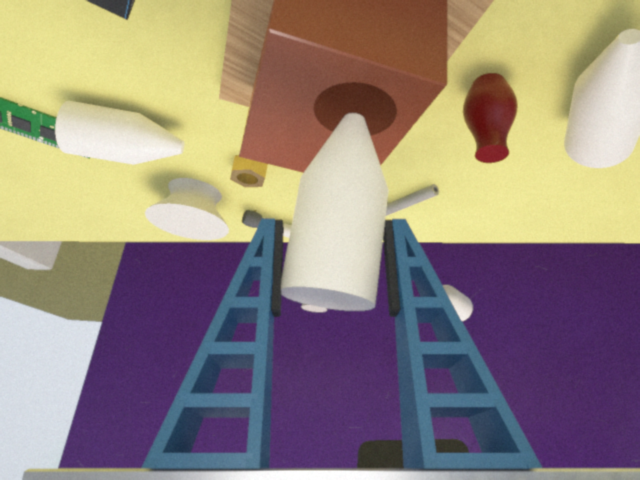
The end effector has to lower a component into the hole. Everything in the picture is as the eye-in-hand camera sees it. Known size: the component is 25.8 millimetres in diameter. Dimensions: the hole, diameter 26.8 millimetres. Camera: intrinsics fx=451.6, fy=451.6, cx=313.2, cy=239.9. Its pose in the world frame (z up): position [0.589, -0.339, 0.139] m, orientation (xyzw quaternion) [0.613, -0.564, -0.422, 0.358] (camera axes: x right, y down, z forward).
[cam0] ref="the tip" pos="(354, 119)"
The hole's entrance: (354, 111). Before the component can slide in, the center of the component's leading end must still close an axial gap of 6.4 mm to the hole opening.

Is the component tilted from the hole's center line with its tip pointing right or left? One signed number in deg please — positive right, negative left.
3
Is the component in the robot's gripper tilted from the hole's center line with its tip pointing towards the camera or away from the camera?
towards
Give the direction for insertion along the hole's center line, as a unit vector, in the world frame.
[0.00, 0.00, -1.00]
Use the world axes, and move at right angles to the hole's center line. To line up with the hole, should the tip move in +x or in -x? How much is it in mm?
4.3 mm -x
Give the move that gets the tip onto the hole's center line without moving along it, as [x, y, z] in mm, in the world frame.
[-4.3, -0.1, 0.0]
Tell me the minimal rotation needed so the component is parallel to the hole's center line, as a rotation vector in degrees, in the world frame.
[3, 4, 0]
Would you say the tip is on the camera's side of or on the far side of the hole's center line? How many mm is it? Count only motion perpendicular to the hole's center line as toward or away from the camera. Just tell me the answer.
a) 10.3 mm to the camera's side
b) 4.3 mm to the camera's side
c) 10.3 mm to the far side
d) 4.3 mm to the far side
b
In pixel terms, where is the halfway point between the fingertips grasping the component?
(333, 223)
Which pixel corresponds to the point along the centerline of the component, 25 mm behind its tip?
(343, 192)
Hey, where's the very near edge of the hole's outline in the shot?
(357, 82)
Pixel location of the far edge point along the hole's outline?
(352, 136)
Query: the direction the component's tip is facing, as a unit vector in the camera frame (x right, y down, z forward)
[0.16, -0.94, 0.31]
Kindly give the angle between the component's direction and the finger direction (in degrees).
13
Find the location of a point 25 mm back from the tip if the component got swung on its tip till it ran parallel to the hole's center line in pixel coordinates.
(347, 190)
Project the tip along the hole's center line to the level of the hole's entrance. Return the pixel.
(355, 102)
